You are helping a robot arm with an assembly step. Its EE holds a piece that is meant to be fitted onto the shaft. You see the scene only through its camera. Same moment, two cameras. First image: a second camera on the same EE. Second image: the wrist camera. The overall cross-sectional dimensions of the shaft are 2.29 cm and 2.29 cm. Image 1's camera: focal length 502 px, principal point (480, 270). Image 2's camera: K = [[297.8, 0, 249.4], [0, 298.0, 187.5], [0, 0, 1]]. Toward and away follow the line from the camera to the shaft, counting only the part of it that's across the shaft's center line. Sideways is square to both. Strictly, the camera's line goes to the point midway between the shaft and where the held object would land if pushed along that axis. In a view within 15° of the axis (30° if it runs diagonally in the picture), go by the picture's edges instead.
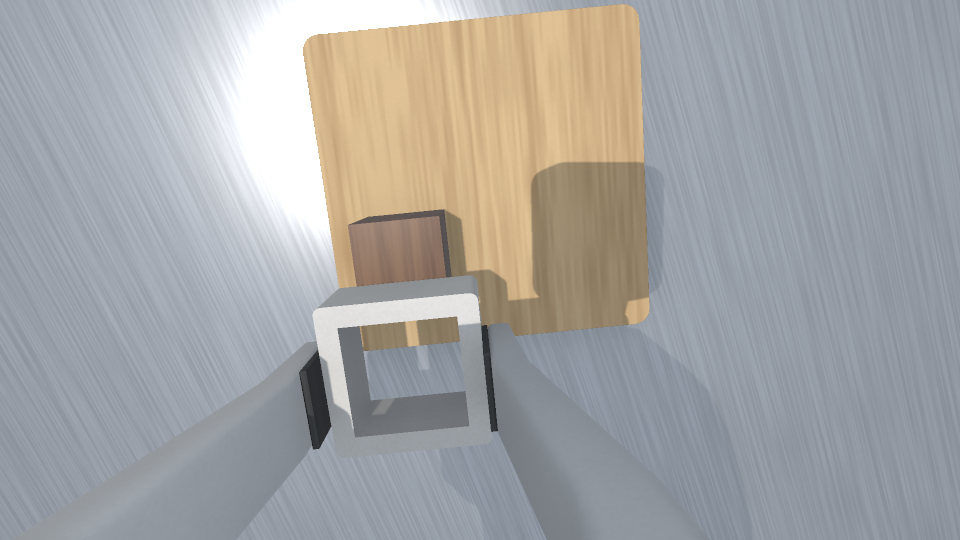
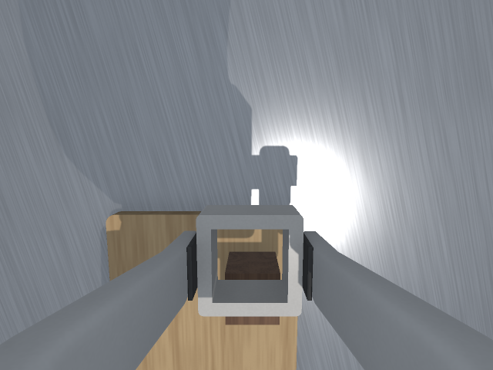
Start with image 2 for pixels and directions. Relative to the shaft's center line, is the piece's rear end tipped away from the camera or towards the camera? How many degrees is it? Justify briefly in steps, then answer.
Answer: If it were straight, the piece would be seen about 20° from end-on
It's seen about 19° from end-on
Its rear end leans 20 - 19 = 1° towards the camera, so its leading end points away from the camera
Answer: Towards, 1 degree

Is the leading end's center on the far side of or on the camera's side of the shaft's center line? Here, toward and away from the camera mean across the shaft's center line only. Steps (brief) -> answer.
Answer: Image 2: leading end at (249, 248), shaft at (252, 299)
Image 1: leading end at (414, 348), shaft at (399, 265)
Let g be the gap along the axis, d the offset away from image 2's camera, and s the offset to the right in image 2
s ≈ -1.0 mm
In image 2 it looks -19.3 mm out along the axis: 0.48 g + 0.88 d + 0.01 s = -19.3
In image 1 it looks 14.9 mm out along the axis: 0.22 g - 0.7 d + 0.68 s = 14.9
Solving: g = 0.4 mm, d = -22.1 mm
Answer: Camera's side

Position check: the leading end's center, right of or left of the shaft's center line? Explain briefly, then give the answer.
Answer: Leading end at (249, 248), shaft at (252, 299)
Gap along the axis ≈ 0.5 mm
Pushed straight on, it lands at (249, 248)
Its miss has a component of 2.5 px left
Scale that way ≈ 2.42 px/mm
Offset = 2.5 / 2.42 = 1.0 mm
Answer: Left

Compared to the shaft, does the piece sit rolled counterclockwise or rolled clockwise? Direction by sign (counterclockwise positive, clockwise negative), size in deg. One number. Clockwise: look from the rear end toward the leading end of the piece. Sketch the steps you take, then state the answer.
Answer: Across its leading end, its midline runs from (205, 248) to (294, 248)
Matched to the shaft, that would run from (205, 248) to (294, 248)
So it's rolled about 0°
Answer: 0

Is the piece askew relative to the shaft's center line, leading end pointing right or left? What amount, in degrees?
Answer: 0 degrees
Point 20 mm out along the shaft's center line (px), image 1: (386, 282)
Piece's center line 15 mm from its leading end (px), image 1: (406, 371)
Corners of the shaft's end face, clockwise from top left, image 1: (347, 225), (439, 215), (449, 304), (360, 313)
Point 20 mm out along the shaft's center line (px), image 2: (252, 328)
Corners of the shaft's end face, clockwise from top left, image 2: (224, 273), (280, 273), (279, 325), (225, 324)
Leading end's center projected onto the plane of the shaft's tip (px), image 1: (414, 348)
